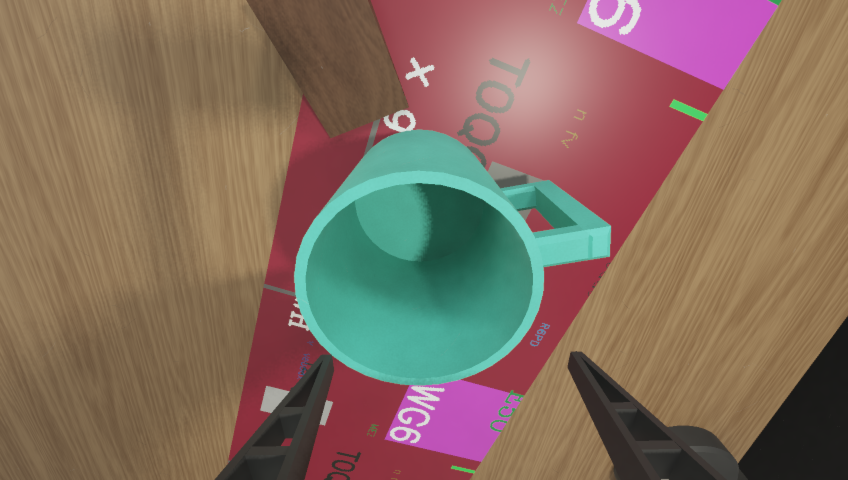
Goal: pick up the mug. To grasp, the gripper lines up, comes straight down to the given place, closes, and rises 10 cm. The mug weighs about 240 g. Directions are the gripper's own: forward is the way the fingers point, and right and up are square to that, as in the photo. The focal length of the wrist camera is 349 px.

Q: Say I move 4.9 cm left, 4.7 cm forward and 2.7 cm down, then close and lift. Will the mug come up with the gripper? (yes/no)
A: no
